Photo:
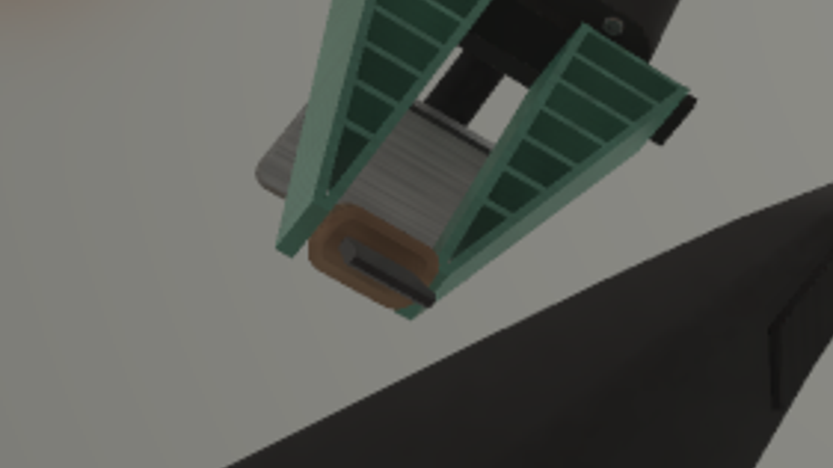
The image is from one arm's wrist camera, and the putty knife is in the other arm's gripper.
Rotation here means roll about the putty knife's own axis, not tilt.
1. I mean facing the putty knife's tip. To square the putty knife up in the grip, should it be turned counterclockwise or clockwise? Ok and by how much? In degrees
1° counterclockwise
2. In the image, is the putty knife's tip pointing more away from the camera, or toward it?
Toward
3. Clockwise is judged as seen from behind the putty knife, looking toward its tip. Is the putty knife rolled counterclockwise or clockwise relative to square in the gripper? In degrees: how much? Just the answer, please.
1° counterclockwise
